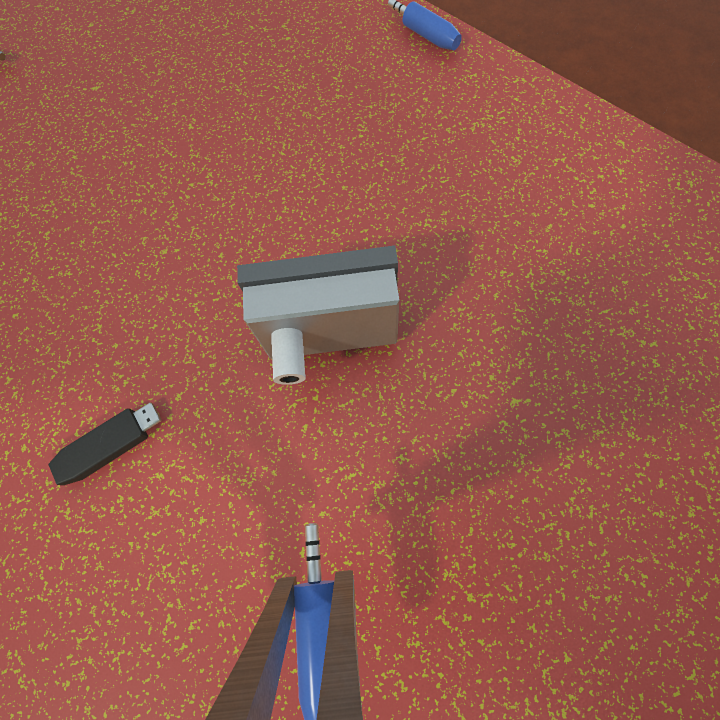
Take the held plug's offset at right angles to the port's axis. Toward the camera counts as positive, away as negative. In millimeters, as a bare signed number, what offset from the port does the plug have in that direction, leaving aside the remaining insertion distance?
6.6
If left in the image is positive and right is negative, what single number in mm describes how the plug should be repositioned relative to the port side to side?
+3.6 mm
